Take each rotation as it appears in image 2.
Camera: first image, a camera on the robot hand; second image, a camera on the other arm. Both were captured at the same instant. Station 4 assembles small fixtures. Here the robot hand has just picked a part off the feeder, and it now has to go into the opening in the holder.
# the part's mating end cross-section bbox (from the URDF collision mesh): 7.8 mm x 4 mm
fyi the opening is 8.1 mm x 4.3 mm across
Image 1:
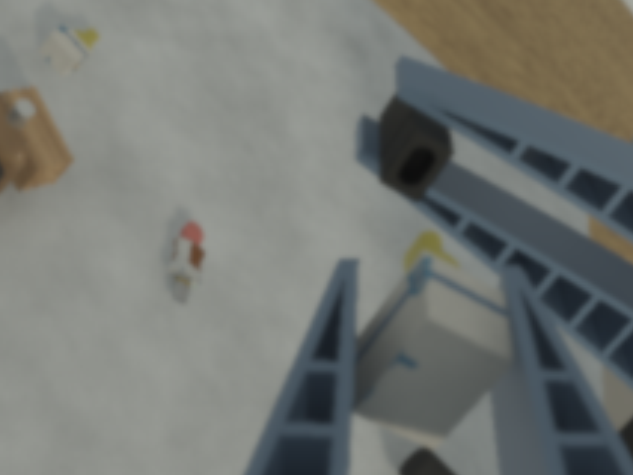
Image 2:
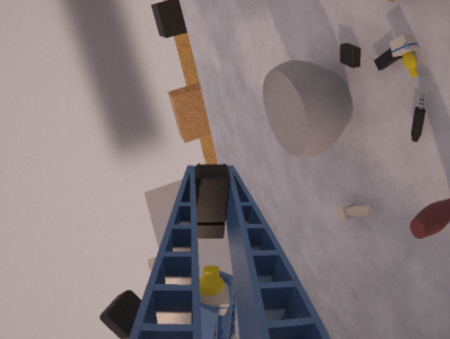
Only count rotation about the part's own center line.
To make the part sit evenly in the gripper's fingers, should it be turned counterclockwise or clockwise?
clockwise

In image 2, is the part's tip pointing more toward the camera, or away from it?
toward

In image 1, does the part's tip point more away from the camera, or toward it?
away
